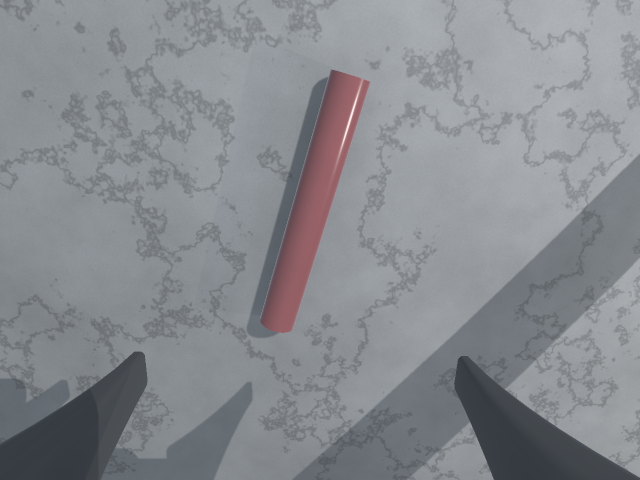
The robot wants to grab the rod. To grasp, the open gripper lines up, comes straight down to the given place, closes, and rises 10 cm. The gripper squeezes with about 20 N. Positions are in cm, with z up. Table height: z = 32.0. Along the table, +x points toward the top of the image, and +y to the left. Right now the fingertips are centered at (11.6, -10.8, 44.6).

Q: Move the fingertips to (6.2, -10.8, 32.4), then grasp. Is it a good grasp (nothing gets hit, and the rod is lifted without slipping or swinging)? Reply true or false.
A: false
